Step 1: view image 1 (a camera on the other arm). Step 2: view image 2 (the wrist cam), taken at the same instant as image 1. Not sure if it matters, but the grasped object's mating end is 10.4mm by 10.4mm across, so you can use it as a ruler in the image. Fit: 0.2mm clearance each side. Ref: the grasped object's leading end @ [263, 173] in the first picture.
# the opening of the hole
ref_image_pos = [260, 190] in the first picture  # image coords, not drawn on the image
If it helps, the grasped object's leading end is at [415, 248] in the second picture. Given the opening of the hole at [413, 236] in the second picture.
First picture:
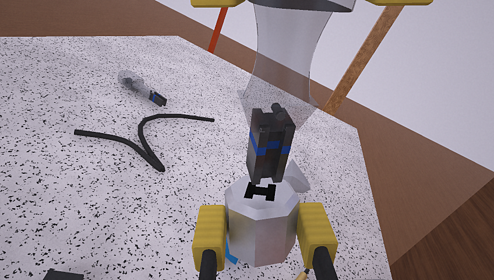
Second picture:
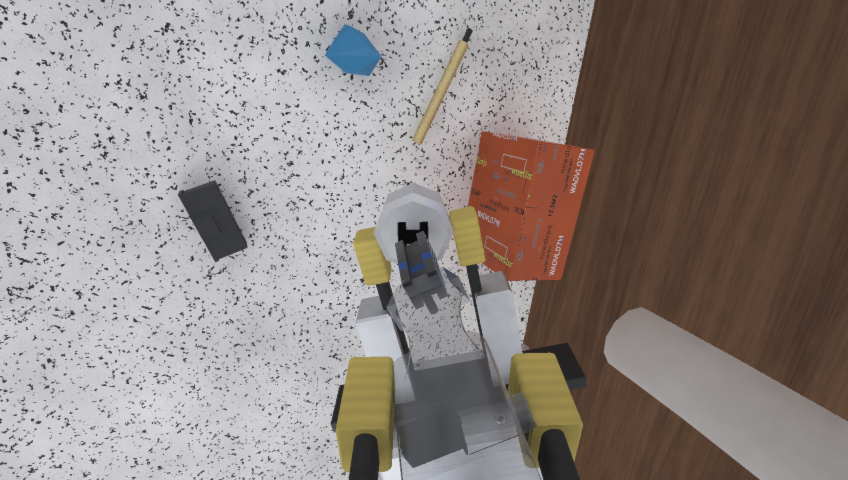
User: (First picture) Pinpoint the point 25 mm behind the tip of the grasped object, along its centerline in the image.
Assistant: [274, 111]
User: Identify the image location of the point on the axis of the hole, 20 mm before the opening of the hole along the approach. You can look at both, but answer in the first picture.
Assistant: [262, 141]
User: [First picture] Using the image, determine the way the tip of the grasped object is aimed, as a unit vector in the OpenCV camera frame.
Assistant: [-0.09, 0.79, 0.61]
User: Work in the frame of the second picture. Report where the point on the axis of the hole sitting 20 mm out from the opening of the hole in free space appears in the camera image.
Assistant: [412, 255]
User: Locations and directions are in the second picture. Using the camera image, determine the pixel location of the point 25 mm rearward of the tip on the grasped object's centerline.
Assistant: [426, 294]
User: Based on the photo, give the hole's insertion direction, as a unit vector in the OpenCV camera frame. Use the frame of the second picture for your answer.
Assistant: [-0.01, -0.29, 0.96]
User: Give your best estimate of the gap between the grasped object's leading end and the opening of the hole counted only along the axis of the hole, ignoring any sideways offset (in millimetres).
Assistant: 8.5 mm
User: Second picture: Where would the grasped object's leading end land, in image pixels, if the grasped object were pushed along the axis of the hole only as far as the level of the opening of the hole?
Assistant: [415, 240]
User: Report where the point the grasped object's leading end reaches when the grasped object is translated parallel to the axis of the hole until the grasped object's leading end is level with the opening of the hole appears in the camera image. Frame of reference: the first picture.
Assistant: [262, 193]
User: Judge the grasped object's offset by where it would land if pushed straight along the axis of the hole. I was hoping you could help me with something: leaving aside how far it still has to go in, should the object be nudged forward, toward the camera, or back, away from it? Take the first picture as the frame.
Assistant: back
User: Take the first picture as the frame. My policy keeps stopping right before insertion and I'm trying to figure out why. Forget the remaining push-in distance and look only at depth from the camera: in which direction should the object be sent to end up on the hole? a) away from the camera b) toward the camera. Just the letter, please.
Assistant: a
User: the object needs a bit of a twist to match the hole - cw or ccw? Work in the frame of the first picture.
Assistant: cw
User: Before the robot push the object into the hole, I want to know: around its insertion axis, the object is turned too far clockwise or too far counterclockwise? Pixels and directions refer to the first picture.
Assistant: Too far counterclockwise
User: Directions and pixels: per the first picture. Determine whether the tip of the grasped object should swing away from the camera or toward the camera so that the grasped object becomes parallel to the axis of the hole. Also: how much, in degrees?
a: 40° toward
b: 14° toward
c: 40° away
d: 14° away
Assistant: b
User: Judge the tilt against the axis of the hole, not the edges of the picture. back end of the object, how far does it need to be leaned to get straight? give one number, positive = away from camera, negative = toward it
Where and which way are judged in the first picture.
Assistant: +14°
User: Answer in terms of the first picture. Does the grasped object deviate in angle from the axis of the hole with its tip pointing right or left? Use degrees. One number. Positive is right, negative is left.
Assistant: -6
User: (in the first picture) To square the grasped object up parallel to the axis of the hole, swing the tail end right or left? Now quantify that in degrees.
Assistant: left, 6°
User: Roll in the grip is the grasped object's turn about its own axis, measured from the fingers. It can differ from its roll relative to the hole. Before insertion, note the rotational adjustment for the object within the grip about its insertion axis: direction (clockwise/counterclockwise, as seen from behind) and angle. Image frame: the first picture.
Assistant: Clockwise, 22°
